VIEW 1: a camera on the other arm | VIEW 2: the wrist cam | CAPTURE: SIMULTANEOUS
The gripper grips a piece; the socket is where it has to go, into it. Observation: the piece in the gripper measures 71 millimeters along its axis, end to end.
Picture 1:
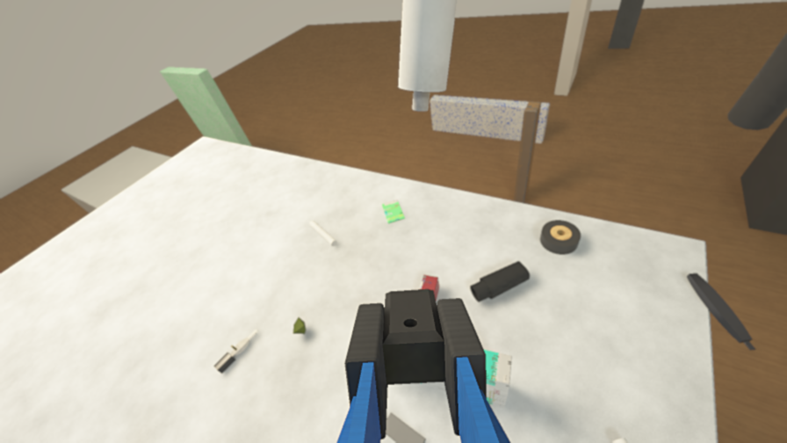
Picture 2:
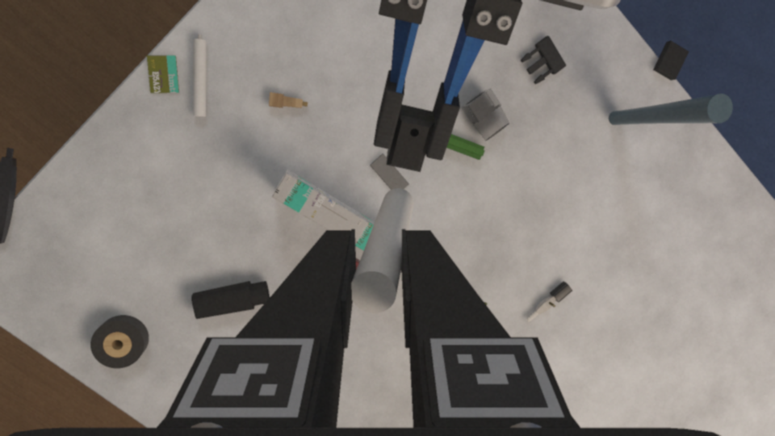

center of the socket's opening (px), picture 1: [410, 322]
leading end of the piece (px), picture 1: [420, 109]
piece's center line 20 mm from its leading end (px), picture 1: [429, 6]
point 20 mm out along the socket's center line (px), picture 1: [406, 258]
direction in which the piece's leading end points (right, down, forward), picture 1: [-0.05, 0.86, 0.51]
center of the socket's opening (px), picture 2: [414, 132]
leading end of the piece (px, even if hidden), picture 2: [399, 198]
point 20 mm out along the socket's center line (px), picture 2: [415, 151]
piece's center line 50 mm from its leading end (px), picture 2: [383, 255]
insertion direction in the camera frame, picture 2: [0.03, -0.54, 0.84]
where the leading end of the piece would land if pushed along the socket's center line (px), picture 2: [401, 135]
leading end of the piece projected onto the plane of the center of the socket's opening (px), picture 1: [429, 316]
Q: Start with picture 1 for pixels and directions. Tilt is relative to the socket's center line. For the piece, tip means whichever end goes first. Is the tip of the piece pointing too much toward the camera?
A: No
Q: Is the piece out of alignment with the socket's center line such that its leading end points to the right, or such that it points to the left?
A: left
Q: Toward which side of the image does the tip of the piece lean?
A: Left
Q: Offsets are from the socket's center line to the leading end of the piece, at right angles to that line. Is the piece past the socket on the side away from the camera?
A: Yes
